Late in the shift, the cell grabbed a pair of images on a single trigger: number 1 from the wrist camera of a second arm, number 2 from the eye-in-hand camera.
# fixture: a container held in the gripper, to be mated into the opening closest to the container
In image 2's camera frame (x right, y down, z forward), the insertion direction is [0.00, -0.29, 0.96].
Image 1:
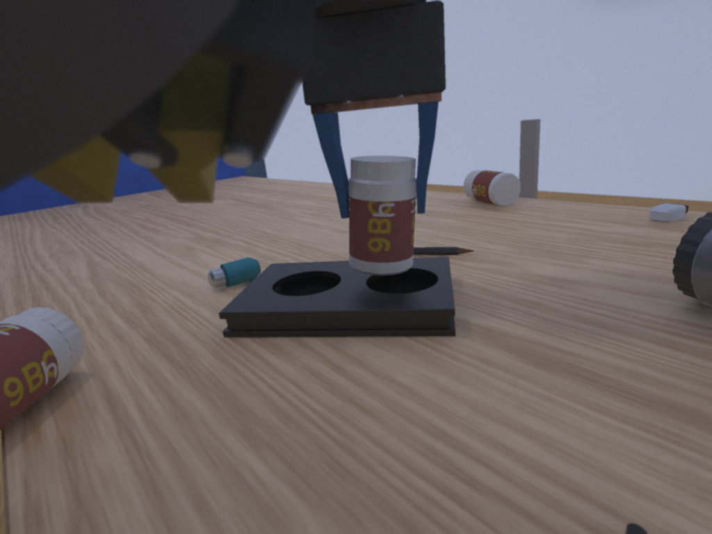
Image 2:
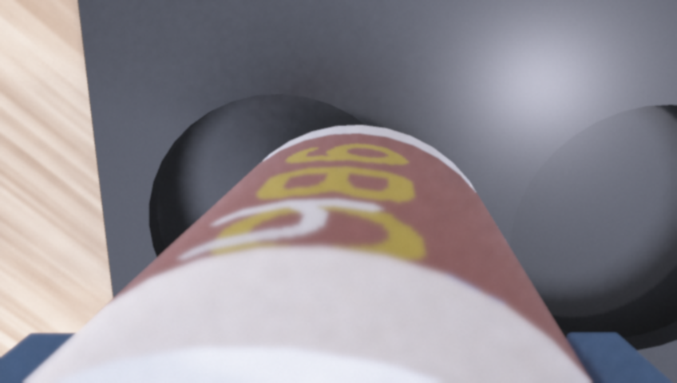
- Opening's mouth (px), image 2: (281, 228)
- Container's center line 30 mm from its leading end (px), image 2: (342, 353)
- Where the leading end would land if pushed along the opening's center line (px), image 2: (354, 228)

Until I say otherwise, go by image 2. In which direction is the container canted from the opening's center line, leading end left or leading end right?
Right

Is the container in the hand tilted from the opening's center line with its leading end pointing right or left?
Right
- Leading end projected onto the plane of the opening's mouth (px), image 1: (382, 280)
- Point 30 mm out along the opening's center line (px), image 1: (399, 241)
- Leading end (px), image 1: (380, 264)
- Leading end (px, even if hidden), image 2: (356, 253)
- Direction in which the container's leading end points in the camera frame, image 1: [0.00, 0.94, 0.34]
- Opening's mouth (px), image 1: (401, 279)

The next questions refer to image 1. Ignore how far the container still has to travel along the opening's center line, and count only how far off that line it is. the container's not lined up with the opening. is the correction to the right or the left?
to the right

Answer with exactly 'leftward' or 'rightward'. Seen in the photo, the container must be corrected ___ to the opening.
rightward
